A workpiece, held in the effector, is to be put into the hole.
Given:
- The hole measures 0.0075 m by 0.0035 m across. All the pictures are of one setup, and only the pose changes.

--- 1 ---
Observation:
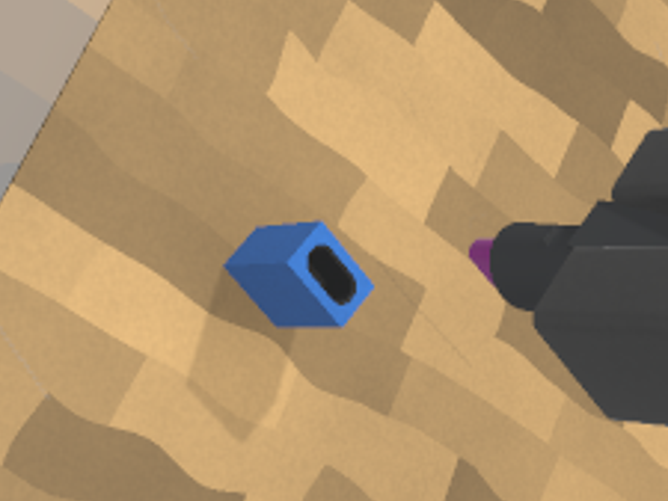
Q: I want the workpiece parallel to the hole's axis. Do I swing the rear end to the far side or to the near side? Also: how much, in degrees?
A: 4° to the far side

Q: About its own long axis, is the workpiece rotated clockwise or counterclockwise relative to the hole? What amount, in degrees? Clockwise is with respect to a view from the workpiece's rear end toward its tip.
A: 3° counterclockwise

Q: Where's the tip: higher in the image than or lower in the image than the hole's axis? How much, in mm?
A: 0.5 mm higher

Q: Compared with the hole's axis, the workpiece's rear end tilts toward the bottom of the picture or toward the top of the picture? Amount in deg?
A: 4° down

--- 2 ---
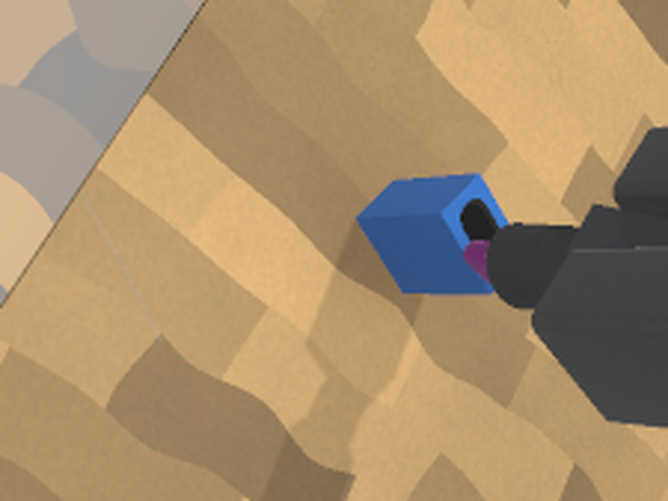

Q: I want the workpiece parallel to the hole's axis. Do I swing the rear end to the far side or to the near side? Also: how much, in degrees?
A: 3° to the far side

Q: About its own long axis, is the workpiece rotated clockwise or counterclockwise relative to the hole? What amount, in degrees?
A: 16° counterclockwise

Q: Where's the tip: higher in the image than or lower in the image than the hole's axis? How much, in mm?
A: 3.2 mm lower

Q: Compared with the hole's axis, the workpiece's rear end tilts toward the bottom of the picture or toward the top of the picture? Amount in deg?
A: 2° down

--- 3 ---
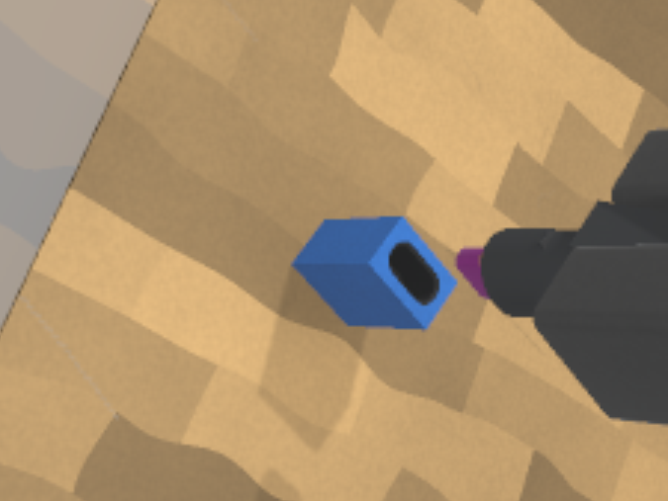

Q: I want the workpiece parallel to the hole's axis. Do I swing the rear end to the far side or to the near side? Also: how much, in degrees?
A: 0°

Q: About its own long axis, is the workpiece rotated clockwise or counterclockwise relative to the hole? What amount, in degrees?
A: 0°

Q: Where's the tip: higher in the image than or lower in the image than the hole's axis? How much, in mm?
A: 0.0 mm

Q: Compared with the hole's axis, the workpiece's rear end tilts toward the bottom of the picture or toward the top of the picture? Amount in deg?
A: 0°

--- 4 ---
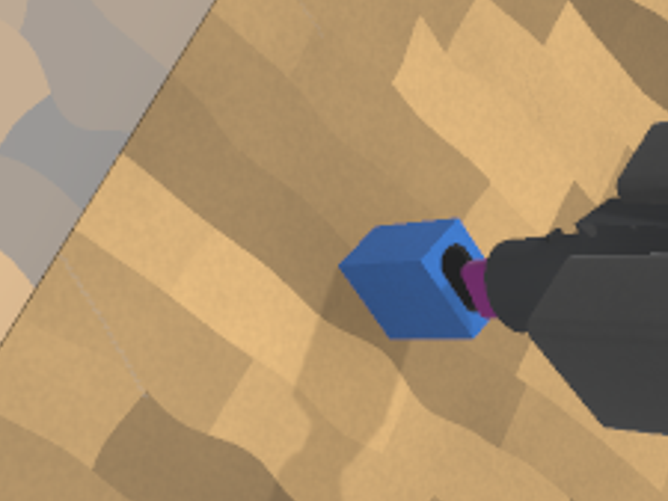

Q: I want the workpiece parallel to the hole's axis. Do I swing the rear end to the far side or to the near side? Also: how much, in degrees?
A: 1° to the far side

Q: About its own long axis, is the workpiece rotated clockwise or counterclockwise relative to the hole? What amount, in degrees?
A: 13° clockwise

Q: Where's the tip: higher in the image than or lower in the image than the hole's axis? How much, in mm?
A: 1.3 mm lower

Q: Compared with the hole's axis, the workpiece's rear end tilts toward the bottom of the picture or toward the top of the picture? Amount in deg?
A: 2° up

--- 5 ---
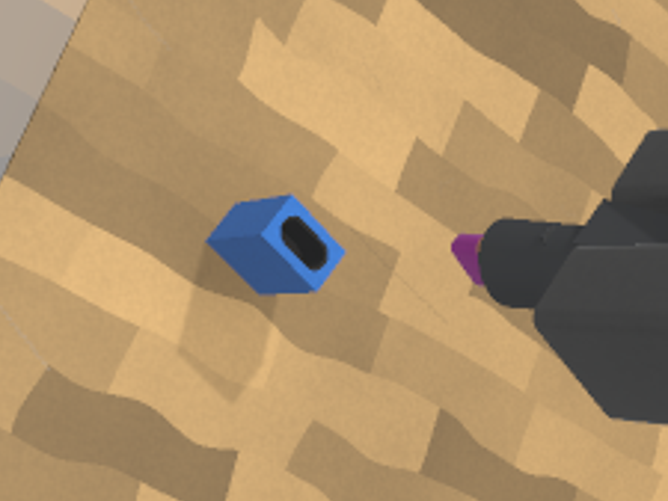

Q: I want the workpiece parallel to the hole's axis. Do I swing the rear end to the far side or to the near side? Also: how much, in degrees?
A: 4° to the near side

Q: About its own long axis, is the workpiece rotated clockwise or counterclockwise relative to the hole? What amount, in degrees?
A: 1° clockwise

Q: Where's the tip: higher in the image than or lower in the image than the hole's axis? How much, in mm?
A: 3.5 mm lower

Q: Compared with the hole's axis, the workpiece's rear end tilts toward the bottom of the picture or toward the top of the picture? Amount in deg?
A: 6° down

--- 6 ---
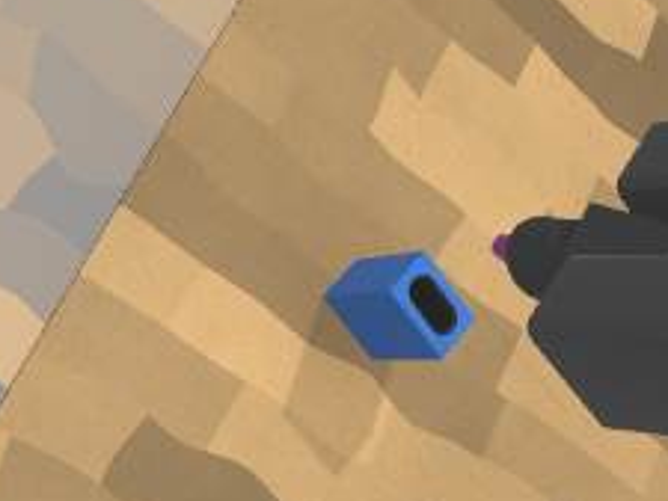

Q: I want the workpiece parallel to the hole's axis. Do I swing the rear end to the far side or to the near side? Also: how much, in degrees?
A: 10° to the far side

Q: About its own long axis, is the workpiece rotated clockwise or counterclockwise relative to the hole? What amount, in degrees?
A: 17° counterclockwise

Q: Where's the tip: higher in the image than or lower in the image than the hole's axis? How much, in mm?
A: 4.6 mm higher

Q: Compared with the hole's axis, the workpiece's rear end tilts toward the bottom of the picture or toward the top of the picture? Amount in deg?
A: 7° down

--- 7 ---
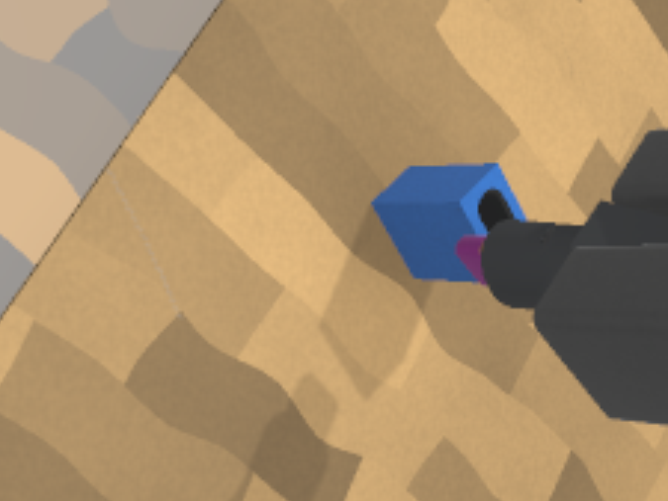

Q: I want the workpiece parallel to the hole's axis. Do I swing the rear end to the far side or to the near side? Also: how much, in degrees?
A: 2° to the far side

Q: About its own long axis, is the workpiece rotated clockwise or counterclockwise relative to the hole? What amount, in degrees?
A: 11° counterclockwise

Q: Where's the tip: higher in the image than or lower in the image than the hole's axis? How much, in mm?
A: 4.0 mm lower

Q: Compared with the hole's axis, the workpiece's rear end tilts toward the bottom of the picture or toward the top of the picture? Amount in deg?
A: 1° down

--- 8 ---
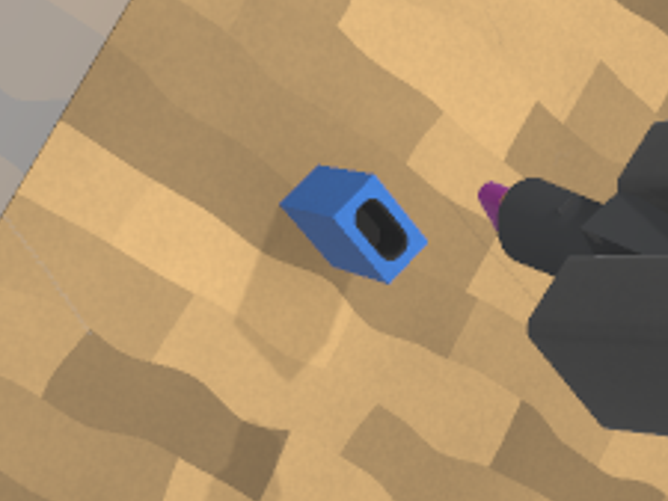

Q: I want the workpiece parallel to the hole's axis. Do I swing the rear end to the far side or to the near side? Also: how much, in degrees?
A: 7° to the near side

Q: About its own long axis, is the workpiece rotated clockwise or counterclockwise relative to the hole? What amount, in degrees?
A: 3° clockwise

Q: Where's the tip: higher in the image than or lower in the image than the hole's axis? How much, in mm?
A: 5.0 mm higher

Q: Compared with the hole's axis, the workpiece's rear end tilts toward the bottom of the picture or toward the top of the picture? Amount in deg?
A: 7° down
